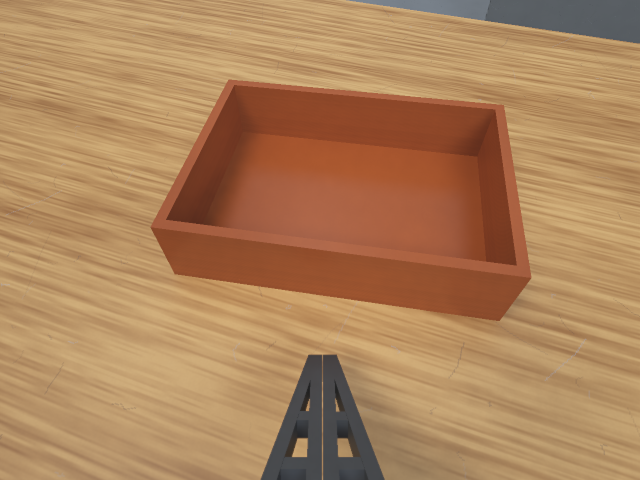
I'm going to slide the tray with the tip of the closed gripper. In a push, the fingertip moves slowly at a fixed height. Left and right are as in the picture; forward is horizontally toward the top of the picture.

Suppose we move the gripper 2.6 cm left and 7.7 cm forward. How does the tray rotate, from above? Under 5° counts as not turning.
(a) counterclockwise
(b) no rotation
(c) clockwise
c

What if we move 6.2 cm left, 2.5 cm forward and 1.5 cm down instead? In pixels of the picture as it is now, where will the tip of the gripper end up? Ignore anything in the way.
(152, 311)

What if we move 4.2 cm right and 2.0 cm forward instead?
(447, 303)
